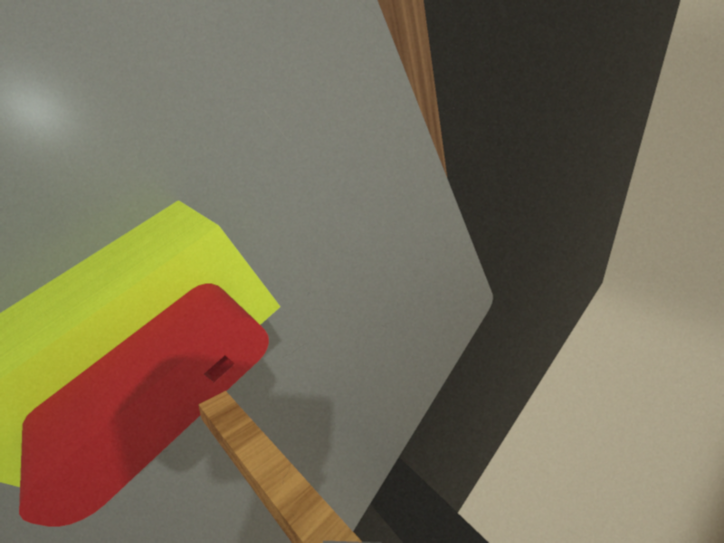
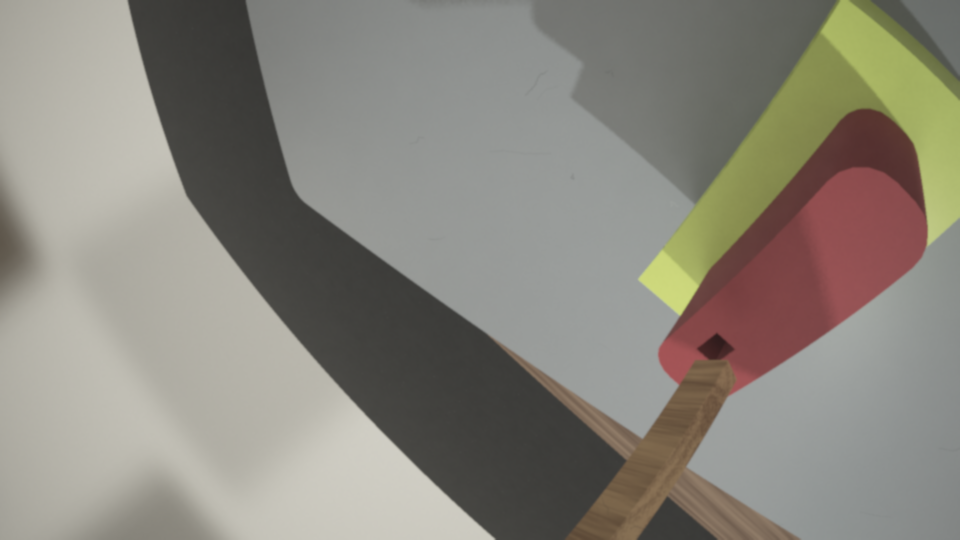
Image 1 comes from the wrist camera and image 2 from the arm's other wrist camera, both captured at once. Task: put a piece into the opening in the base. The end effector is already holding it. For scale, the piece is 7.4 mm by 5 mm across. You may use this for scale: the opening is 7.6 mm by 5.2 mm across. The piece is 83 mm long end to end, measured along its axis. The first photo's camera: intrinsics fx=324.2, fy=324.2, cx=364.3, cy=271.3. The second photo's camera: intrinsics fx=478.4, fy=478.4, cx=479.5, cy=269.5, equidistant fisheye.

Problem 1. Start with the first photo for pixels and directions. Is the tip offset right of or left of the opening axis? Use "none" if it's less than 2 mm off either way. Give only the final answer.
left

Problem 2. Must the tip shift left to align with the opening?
no

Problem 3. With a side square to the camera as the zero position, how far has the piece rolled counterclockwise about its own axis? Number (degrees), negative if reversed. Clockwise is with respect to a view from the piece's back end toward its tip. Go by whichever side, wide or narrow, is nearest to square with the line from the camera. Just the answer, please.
-19

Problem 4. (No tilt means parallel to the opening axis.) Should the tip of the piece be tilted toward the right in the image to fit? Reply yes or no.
yes

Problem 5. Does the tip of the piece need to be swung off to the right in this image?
Yes.

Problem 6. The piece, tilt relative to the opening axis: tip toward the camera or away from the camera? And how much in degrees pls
away, 1°

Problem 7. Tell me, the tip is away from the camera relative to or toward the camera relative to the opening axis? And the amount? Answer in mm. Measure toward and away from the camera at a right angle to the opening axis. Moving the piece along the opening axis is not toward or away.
away, 1 mm

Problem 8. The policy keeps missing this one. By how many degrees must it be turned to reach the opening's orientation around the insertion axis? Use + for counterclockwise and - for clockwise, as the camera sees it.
29°

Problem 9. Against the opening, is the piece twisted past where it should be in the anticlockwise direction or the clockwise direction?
clockwise
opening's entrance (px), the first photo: (219, 369)
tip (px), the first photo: (213, 404)
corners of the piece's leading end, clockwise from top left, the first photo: (198, 404), (225, 390), (227, 404), (201, 419)
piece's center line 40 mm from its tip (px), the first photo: (300, 511)
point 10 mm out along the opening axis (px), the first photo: (233, 387)
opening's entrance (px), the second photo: (715, 349)
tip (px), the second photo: (715, 369)
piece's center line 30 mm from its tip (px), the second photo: (629, 501)
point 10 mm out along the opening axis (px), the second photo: (696, 382)
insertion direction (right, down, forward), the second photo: [0.66, -0.55, 0.52]
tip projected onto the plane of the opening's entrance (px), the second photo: (733, 336)
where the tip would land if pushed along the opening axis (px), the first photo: (201, 384)

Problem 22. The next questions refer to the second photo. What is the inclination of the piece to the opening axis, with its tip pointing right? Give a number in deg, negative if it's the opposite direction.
+2

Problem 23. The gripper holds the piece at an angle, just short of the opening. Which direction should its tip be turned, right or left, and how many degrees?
Left, 2 degrees
